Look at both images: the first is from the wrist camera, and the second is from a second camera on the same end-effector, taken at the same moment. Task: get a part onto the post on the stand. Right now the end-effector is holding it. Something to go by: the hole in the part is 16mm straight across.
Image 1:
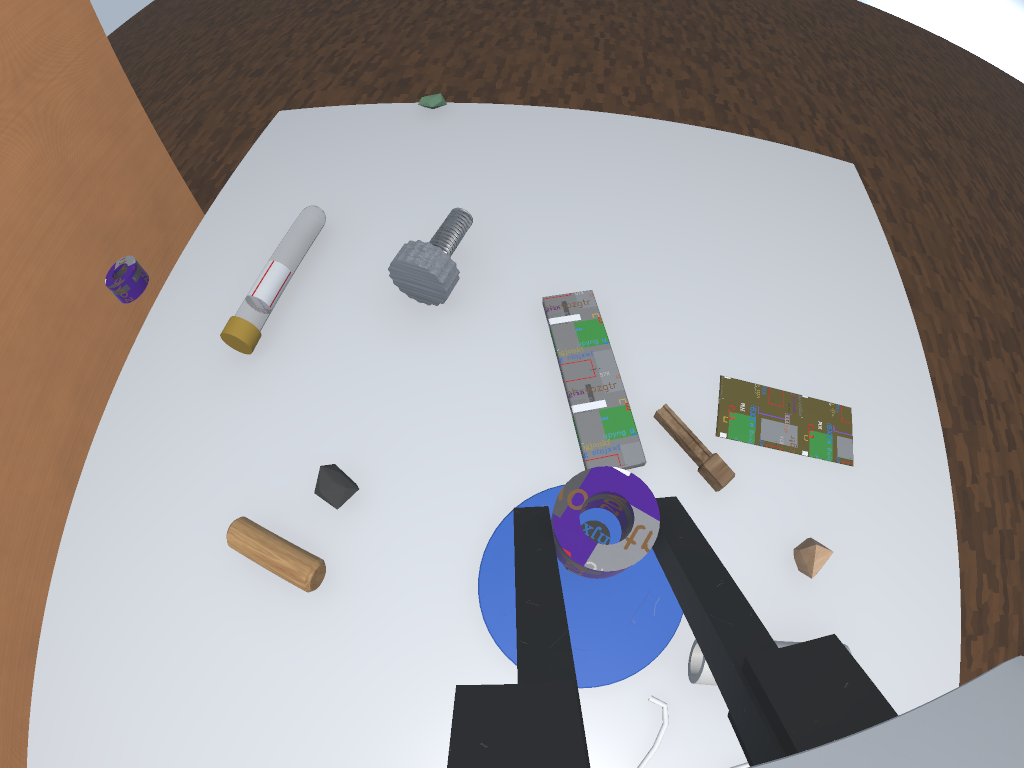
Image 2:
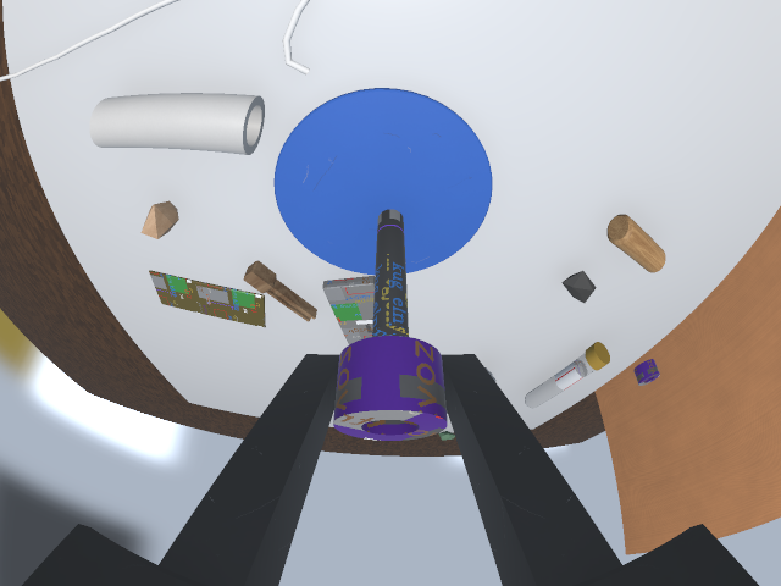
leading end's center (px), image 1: [597, 531]
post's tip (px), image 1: [593, 536]
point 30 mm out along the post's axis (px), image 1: [606, 518]
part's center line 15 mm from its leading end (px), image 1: [604, 521]
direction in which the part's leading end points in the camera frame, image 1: [0.02, 0.46, 0.89]
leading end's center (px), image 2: [390, 362]
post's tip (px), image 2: [390, 335]
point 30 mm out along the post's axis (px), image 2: [390, 426]
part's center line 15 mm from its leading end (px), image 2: [390, 408]
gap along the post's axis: 9.6 mm
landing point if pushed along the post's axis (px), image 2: [390, 335]
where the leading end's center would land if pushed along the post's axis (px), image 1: [593, 536]
